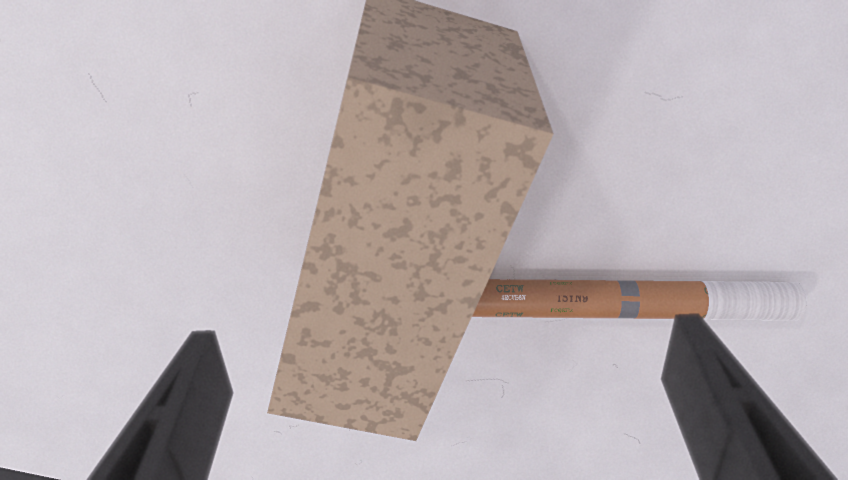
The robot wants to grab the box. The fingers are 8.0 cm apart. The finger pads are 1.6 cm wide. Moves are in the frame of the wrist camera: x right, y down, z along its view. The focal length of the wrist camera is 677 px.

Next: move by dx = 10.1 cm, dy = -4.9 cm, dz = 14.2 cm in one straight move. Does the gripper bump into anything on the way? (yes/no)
yes

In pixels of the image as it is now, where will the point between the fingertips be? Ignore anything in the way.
(691, 168)

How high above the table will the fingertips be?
-0.6 cm

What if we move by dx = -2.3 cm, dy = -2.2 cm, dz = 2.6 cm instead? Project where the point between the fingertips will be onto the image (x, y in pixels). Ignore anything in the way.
(336, 234)

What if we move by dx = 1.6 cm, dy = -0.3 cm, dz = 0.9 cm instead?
(526, 331)

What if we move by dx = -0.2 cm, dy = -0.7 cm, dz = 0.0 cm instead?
(433, 317)

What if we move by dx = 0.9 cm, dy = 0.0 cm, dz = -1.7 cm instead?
(502, 373)

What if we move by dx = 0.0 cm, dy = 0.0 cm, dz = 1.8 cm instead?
(441, 340)

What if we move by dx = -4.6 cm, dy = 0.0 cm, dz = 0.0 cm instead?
(187, 353)

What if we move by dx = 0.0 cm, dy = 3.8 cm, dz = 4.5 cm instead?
(438, 476)

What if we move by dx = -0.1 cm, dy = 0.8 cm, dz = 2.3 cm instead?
(435, 372)
